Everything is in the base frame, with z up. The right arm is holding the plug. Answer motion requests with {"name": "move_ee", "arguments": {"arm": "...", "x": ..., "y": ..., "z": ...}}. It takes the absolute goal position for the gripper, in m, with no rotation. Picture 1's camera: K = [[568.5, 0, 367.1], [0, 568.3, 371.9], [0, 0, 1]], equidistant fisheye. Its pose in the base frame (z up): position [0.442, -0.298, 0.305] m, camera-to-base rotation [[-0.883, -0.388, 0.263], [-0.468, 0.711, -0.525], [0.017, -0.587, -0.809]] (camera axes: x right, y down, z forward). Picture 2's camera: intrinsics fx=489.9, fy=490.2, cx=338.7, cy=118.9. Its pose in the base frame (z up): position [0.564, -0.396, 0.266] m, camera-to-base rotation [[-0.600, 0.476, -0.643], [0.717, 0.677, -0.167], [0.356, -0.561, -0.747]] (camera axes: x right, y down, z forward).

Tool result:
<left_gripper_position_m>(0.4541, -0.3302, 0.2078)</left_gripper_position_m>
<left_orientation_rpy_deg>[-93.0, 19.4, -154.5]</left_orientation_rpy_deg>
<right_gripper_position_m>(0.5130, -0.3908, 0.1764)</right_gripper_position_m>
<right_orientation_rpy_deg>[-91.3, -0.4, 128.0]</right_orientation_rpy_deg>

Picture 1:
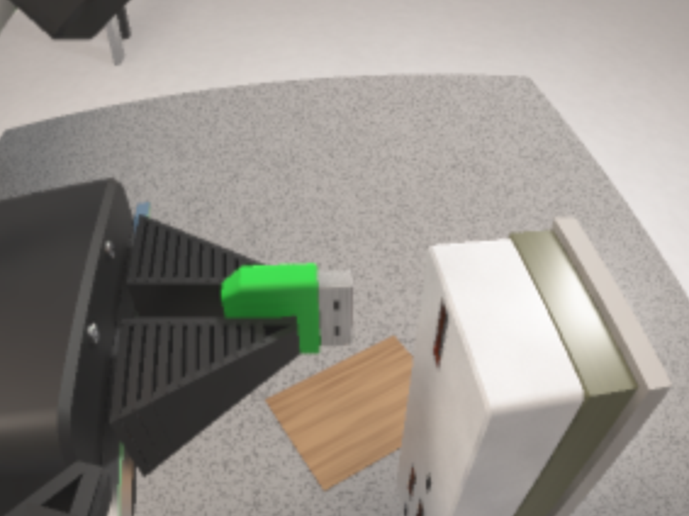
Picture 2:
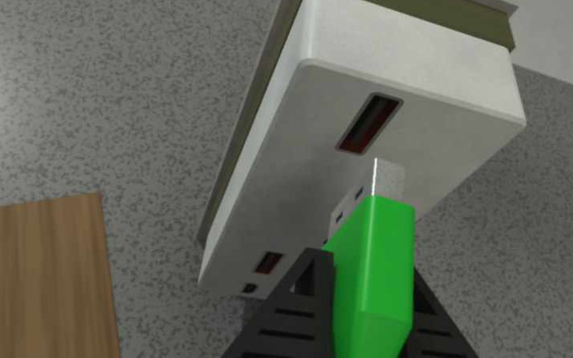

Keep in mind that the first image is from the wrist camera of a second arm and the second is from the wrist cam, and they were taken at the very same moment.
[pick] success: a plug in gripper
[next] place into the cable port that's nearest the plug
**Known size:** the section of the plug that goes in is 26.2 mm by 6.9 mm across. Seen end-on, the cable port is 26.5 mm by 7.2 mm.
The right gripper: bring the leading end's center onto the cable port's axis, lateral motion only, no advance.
{"name": "move_ee", "arguments": {"arm": "right", "x": 0.5097, "y": -0.3865, "z": 0.1649}}

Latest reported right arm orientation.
[-91.3, -0.4, 128.0]
